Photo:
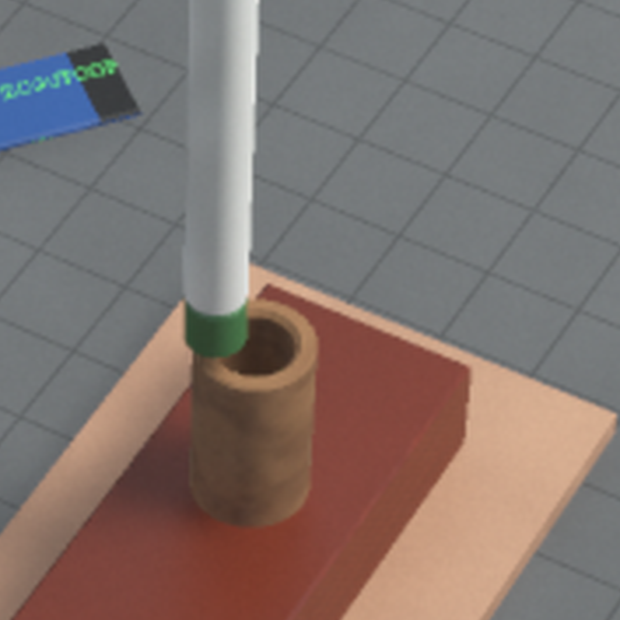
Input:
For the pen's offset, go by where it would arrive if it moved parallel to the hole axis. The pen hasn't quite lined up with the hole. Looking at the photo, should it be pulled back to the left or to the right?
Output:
It should be pulled back to the right.

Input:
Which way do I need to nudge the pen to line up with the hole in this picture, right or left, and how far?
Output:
Right, 5.0 mm

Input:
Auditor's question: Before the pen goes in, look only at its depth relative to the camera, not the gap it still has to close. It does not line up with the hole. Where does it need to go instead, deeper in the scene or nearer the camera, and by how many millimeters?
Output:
Deeper in the scene, 2.5 mm

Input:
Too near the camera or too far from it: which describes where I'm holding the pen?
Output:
Too near the camera.

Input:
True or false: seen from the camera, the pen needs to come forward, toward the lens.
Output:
False
